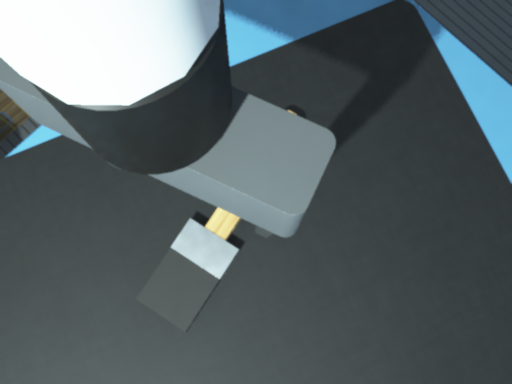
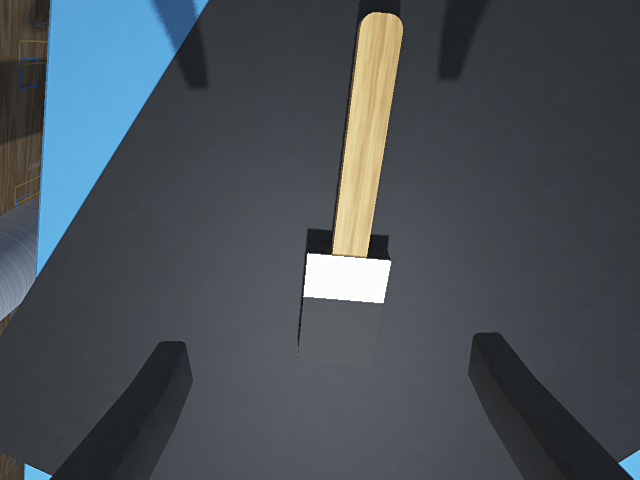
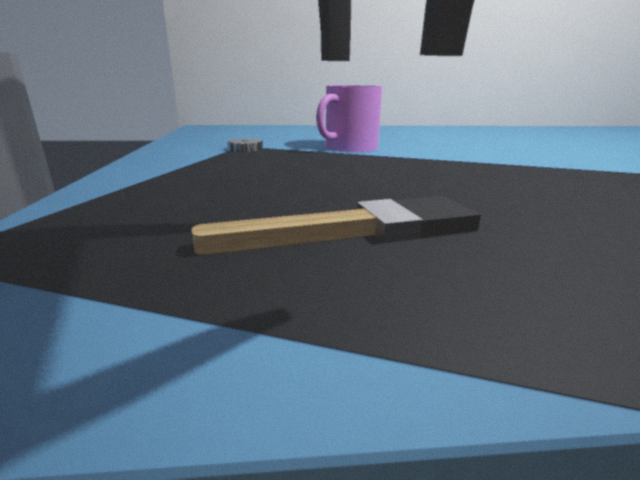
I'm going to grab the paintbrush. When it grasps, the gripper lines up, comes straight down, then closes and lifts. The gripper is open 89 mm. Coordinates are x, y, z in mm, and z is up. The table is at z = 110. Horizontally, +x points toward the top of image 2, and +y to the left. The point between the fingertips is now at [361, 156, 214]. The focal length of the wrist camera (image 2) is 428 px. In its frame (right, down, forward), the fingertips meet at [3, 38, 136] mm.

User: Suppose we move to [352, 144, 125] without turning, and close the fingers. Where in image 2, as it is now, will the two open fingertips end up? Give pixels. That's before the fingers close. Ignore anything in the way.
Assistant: [261, 260] and [434, 255]

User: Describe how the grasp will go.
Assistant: The fingers miss it, and close on air.
